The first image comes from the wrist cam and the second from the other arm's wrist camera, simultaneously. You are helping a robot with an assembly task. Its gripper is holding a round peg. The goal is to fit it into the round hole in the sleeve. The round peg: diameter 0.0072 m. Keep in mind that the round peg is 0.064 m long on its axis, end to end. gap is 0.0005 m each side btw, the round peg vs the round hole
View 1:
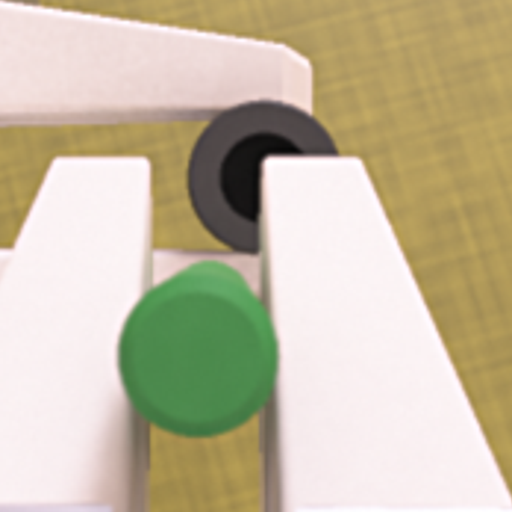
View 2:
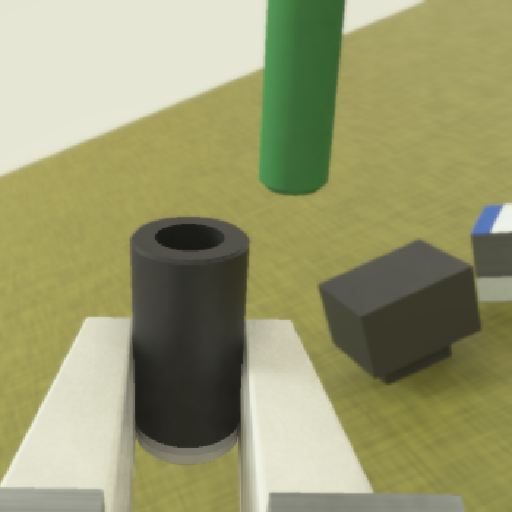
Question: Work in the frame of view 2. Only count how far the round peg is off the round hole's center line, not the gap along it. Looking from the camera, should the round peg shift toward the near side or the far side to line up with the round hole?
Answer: Far side
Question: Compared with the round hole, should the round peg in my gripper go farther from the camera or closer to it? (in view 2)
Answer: It should go farther from the camera.
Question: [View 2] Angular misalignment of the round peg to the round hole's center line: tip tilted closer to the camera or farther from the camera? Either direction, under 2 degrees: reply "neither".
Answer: neither
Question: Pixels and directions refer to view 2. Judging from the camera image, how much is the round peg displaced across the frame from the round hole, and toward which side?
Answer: 10.9 mm toward the right
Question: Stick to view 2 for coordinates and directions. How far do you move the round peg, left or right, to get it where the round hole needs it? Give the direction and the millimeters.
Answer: 10.9 mm left
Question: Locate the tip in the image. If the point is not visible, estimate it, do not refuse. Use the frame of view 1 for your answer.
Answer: (209, 302)
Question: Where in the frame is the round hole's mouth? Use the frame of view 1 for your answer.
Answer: (264, 177)
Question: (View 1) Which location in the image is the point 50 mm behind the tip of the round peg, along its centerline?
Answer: (201, 337)
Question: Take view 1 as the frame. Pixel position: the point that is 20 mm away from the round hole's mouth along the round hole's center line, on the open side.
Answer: (274, 170)
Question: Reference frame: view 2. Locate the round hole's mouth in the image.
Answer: (189, 236)
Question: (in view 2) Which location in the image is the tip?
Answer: (292, 186)
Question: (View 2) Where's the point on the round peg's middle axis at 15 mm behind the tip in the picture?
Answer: (304, 29)
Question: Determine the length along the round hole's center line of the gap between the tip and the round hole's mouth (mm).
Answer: 7.7 mm
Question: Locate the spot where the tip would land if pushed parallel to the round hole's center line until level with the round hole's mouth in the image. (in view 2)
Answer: (286, 255)
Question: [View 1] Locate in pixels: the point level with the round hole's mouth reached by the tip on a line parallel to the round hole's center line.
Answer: (209, 298)
